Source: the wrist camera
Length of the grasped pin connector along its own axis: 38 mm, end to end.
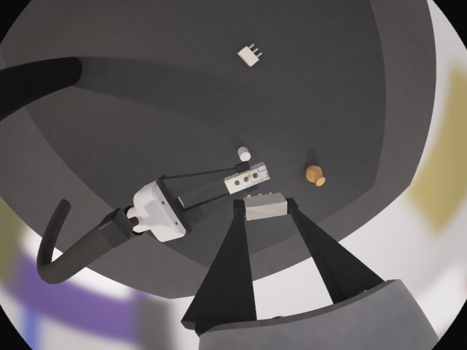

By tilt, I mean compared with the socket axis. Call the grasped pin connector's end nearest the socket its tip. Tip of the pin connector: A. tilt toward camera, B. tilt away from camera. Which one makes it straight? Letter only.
A

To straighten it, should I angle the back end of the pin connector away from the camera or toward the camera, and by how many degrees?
Away from the camera, 4 degrees

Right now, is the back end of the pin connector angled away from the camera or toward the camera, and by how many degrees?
Toward the camera, 4 degrees

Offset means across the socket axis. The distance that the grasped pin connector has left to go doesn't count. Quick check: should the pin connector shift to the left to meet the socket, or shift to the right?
It should shift to the left.

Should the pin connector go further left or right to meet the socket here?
left

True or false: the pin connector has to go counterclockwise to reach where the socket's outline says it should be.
True.

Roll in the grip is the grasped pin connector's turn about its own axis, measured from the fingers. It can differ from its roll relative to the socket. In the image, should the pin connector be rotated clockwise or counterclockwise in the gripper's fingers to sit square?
clockwise

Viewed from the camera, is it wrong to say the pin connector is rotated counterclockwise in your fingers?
No

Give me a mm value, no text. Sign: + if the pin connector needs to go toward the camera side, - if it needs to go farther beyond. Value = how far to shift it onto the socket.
11
